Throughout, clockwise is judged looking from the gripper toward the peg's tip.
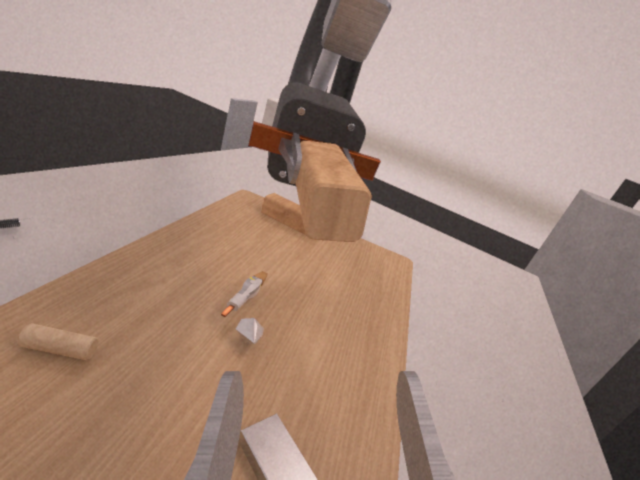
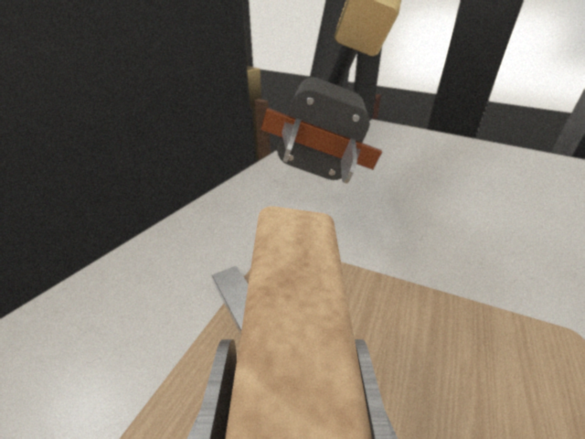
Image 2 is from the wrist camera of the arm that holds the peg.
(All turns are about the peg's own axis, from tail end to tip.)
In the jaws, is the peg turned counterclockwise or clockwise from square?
clockwise

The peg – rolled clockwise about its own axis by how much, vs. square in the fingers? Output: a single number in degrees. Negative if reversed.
10
